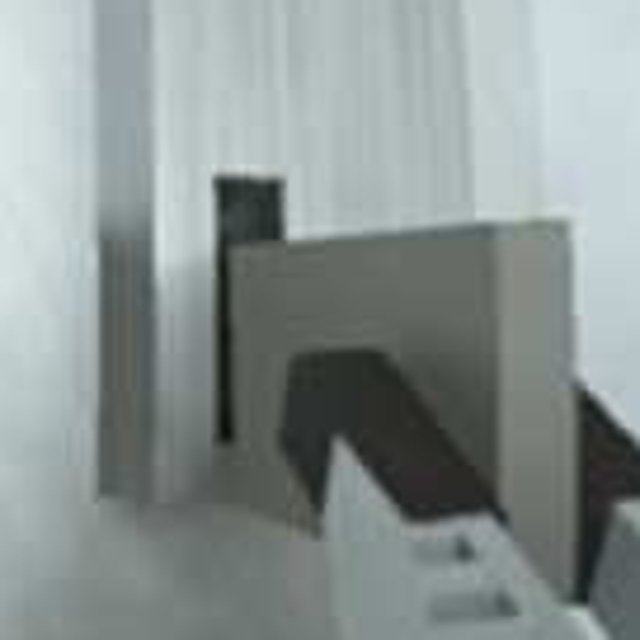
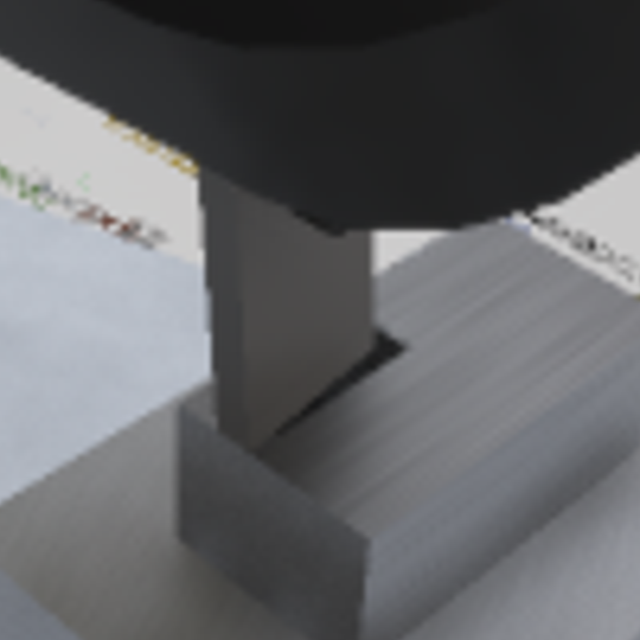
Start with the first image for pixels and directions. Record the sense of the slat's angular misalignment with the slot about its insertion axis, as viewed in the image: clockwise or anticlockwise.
anticlockwise
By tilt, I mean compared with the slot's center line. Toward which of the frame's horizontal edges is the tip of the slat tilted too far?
Toward the top edge
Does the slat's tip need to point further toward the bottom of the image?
Yes
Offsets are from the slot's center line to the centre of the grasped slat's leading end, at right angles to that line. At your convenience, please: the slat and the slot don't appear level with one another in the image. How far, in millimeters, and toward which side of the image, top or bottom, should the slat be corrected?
Toward the top, 7 mm
